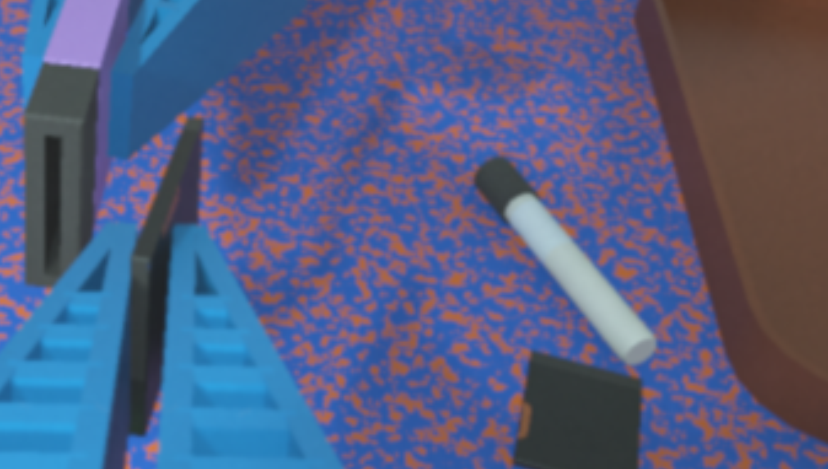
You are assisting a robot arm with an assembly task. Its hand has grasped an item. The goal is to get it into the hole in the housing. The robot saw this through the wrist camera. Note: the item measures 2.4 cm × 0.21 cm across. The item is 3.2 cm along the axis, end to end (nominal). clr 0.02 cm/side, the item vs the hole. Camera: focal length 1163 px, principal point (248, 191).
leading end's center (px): (191, 199)
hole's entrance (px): (52, 209)
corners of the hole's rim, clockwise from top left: (44, 134), (62, 136), (60, 276), (43, 275)
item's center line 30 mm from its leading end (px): (141, 341)
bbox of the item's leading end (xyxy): [180, 115, 204, 276]
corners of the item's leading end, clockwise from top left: (187, 115), (204, 117), (195, 276), (180, 274)
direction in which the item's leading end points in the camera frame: [0.14, -0.50, 0.85]
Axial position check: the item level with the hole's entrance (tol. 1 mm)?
no
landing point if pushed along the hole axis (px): (195, 173)
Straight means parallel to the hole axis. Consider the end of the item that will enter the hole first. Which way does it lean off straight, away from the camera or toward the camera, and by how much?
Away from the camera, 4.4°
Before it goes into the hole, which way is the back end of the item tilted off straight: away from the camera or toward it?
The back end is tilted 4.4° toward the camera.
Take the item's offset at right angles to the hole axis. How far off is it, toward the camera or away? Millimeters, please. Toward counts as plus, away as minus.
+11.1 mm
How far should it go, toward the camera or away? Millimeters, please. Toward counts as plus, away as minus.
-11.1 mm
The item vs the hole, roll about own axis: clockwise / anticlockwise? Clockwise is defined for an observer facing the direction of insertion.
anticlockwise
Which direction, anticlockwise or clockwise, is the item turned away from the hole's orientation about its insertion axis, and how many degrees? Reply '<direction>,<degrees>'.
anticlockwise,2.7
